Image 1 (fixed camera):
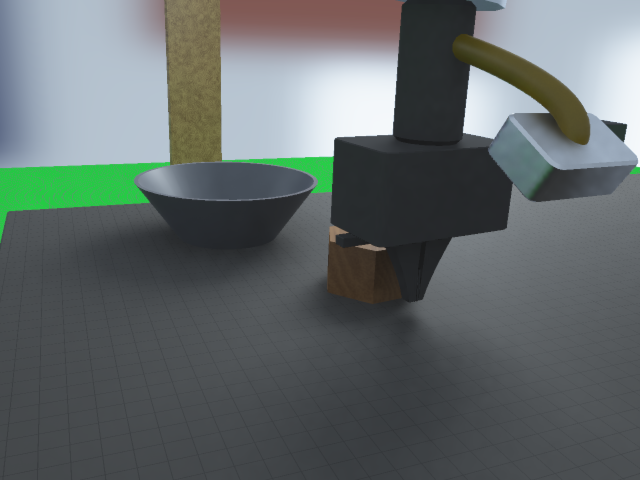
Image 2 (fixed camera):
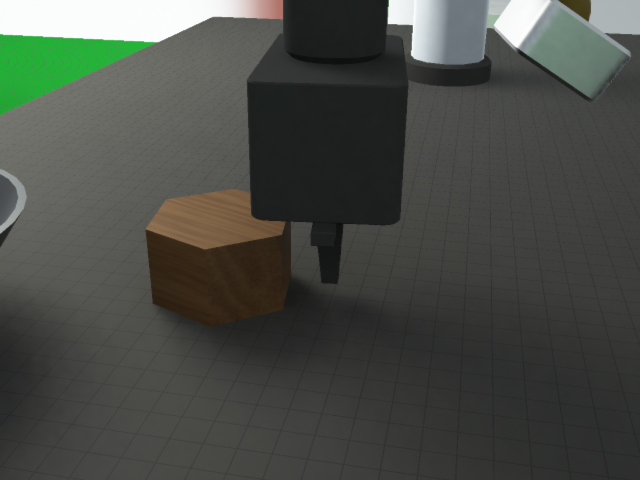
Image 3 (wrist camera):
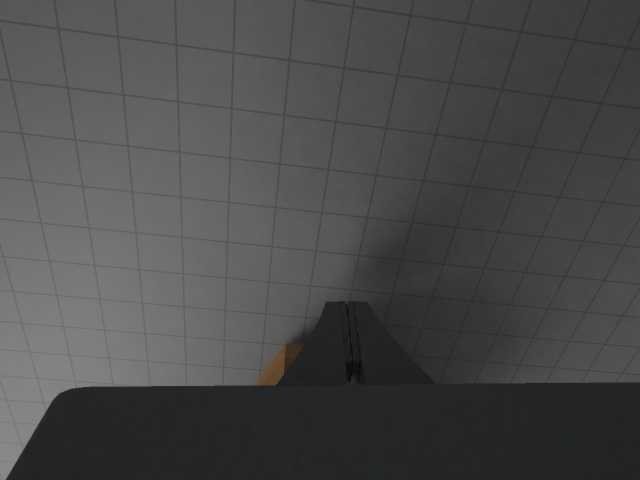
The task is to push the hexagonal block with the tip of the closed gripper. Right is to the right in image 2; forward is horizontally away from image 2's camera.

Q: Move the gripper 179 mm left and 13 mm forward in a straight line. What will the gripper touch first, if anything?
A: The hexagonal block
